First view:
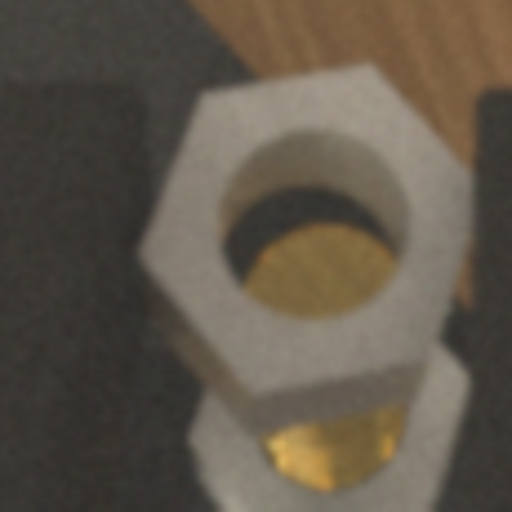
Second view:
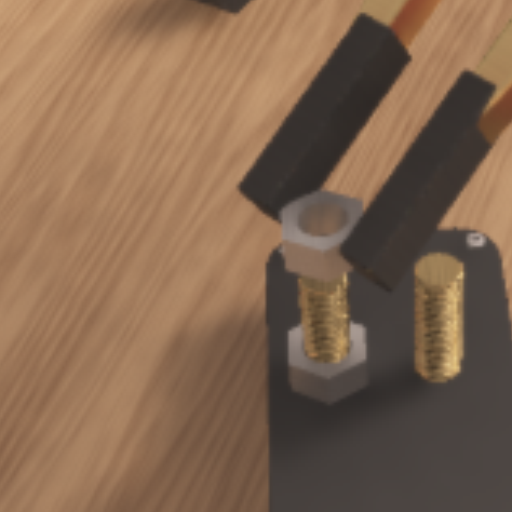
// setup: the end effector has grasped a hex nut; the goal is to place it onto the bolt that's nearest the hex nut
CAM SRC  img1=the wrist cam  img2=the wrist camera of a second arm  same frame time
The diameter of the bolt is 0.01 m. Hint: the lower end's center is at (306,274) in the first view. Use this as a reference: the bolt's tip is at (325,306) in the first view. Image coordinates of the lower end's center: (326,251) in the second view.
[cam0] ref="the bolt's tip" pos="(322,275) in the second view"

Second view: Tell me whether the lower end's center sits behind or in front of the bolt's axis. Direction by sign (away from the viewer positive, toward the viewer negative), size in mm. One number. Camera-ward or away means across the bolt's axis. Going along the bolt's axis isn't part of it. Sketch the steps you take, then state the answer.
The second view: lower end at (326,251), bolt at (322,275)
The first view: lower end at (306,274), bolt at (325,306)
Let g be the gap along the axis, d the offset away from the second view's camera, and s the offset to the right in the second view
s ≈ 1.0 mm
In the second view it looks 4.7 mm out along the axis: 0.7 g + 0.71 d = 4.7
In the first view it looks 1.8 mm out along the axis: 0.3 g - 0.75 d - 0.59 s = 1.8
Solving: g = 7.1 mm, d = -0.4 mm
=> -0.4
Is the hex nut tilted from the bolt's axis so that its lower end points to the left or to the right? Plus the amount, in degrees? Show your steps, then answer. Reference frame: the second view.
Lower end at (326,251)
10 mm back along its center line: (321,213)
If it were straight, that would be at (324,215)
The difference has a component of 2.5 px to the left
At about 5.19 px/mm, that's 2.5 / 5.19 = 0.5 mm
Its rear end leans asin(0.5 / 10) = 3° that way, so its lower end points to the right
=> right, 3°
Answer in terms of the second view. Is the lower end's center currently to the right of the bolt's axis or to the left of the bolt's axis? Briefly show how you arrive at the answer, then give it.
Lower end at (326,251), bolt at (322,275)
Gap along the axis ≈ 7.0 mm
Pushed straight on, it lands at (327,276)
Its miss has a component of 4.9 px to the right
Scale that way ≈ 5.0 px/mm
Offset = 4.9 / 5.0 = 1.0 mm
=> right
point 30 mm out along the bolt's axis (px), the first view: (315,108)
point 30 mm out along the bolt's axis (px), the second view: (316,164)
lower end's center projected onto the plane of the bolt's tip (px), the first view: (309,314)
